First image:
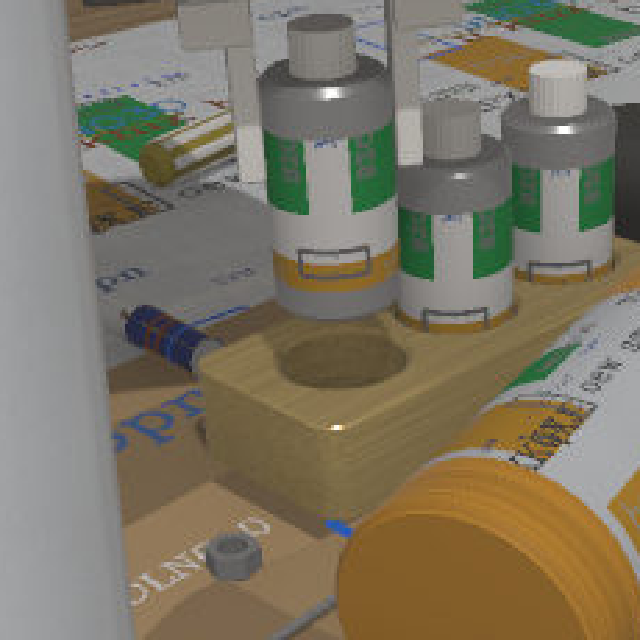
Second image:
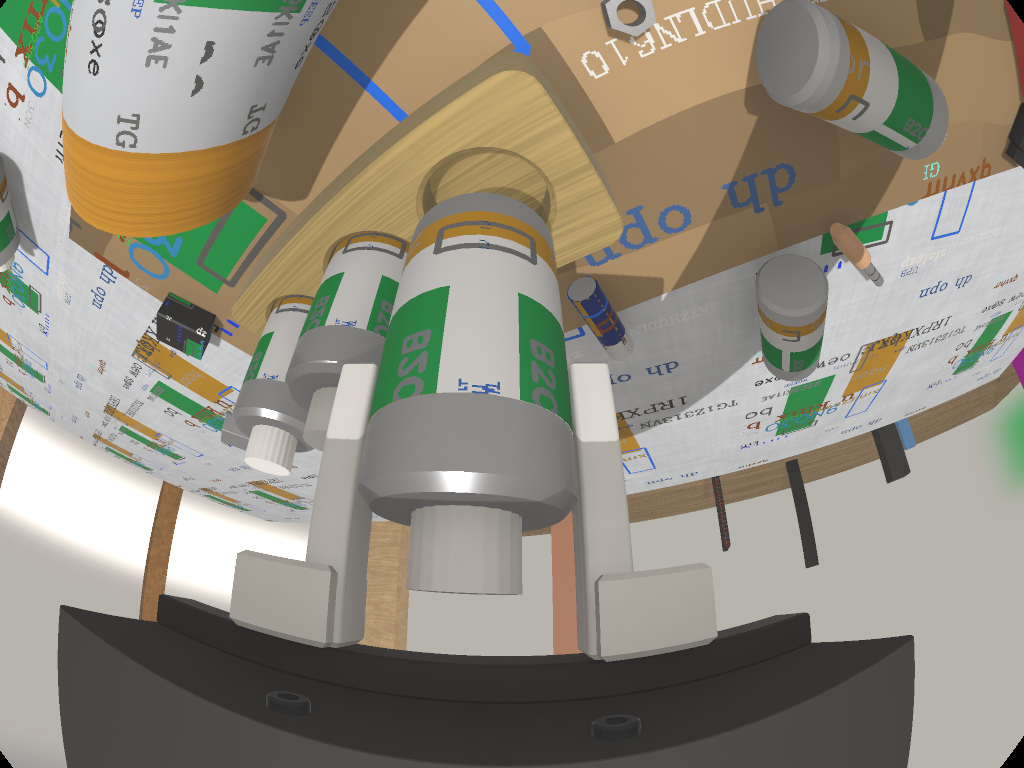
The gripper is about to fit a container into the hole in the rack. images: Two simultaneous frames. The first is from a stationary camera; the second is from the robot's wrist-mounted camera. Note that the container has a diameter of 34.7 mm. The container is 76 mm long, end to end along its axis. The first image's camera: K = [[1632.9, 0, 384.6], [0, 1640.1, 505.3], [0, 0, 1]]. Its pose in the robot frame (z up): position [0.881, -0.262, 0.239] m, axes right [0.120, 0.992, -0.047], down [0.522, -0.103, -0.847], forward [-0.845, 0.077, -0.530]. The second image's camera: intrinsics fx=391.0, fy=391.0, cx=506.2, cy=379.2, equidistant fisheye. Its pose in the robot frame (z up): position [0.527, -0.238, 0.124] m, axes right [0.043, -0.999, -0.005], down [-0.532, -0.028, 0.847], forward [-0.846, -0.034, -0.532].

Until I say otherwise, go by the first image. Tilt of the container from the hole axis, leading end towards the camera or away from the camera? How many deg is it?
0°
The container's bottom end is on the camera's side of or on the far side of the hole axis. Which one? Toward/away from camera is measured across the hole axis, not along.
Camera's side
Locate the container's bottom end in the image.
(338, 297)
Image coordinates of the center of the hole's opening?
(342, 356)
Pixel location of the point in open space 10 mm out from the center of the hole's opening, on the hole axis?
(340, 324)
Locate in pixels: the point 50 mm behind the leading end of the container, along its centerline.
(327, 122)
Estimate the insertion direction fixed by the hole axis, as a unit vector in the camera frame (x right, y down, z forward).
[0.05, 0.85, 0.53]
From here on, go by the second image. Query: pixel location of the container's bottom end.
(482, 248)
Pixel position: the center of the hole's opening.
(485, 210)
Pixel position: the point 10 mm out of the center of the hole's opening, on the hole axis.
(484, 230)
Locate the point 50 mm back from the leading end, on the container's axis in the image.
(470, 437)
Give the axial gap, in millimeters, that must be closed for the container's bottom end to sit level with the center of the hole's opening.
18 mm
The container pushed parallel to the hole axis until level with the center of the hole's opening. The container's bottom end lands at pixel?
(485, 208)
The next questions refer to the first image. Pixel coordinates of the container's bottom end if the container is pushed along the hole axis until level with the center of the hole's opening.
(342, 357)
